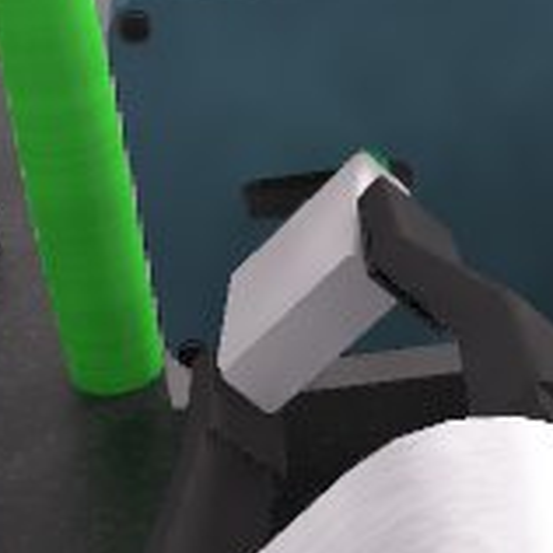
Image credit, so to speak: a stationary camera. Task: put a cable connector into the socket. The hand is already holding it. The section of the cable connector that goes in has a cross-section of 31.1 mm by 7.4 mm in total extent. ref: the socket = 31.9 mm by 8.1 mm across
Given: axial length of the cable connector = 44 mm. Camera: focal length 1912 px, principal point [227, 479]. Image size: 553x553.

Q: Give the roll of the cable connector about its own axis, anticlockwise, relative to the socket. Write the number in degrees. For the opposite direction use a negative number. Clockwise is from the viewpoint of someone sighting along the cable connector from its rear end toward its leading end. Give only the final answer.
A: 41
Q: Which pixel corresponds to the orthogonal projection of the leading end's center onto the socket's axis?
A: [329, 211]
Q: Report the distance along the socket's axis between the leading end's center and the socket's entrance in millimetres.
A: 8.7 mm
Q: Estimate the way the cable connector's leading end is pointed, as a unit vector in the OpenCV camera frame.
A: [0.08, -0.57, 0.82]
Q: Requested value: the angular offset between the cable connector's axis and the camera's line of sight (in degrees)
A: 27 degrees
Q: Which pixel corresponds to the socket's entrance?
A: [327, 190]
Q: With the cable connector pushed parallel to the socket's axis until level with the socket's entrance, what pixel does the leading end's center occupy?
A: [319, 191]
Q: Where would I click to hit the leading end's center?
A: [321, 212]
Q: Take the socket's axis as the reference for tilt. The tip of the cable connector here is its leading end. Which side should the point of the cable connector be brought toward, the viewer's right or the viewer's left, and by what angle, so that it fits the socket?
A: The viewer's left, 5°
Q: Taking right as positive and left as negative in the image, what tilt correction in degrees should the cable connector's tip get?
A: -5°
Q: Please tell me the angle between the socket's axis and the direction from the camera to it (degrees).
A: 26 degrees
